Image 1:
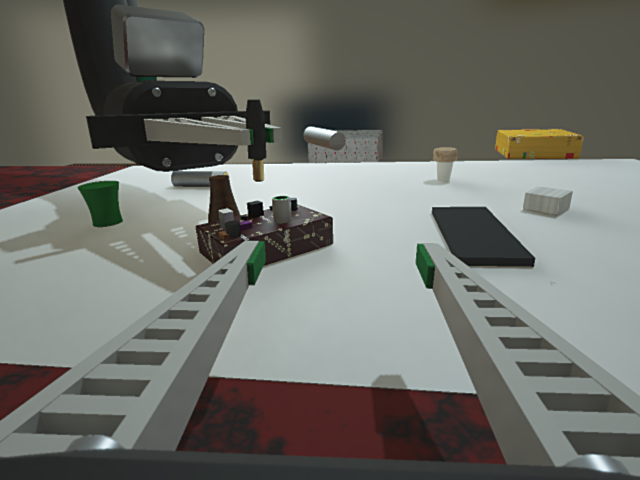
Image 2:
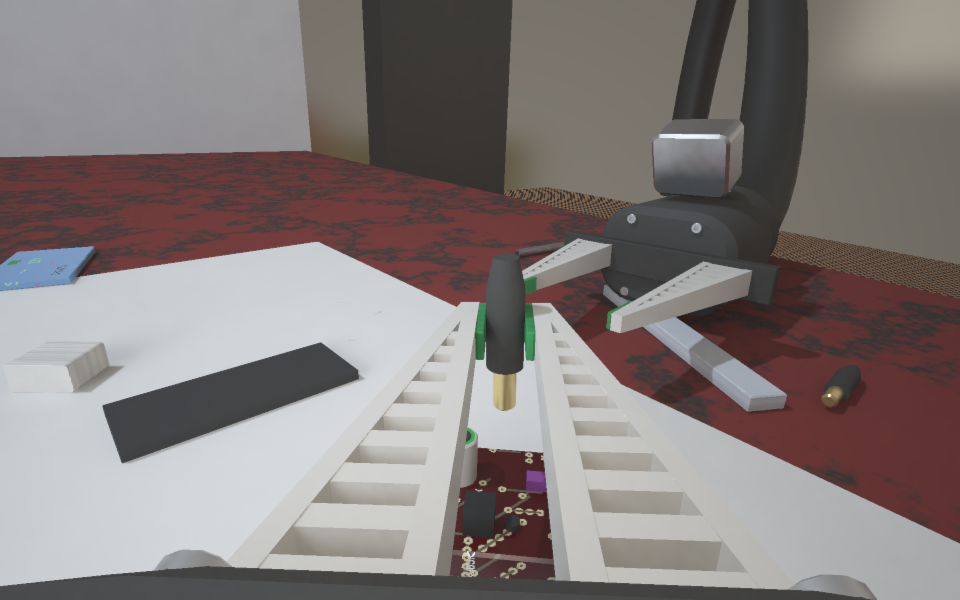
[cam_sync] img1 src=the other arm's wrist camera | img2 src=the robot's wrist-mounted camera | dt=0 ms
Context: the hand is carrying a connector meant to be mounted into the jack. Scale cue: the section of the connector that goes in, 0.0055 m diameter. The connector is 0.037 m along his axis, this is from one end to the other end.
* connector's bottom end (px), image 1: (258, 181)
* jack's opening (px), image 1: (280, 197)
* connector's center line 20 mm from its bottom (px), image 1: (256, 138)
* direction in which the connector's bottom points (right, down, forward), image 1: [0.01, 0.94, 0.34]
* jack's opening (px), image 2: (459, 435)
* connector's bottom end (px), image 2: (504, 406)
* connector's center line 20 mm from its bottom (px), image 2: (505, 330)
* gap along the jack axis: 10.0 mm
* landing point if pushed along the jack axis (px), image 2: (502, 441)
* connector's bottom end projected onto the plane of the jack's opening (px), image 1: (260, 201)
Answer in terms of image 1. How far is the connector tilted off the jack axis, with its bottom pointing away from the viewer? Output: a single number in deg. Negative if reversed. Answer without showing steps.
-1
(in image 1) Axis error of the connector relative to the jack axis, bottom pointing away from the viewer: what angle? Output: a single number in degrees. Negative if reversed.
-1
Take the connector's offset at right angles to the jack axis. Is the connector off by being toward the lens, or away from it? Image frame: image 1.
Toward the lens, 4.3 mm.
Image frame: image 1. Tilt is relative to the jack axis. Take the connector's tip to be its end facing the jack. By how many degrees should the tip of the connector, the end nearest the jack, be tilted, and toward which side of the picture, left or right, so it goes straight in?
2° to the right
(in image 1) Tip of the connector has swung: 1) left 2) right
1
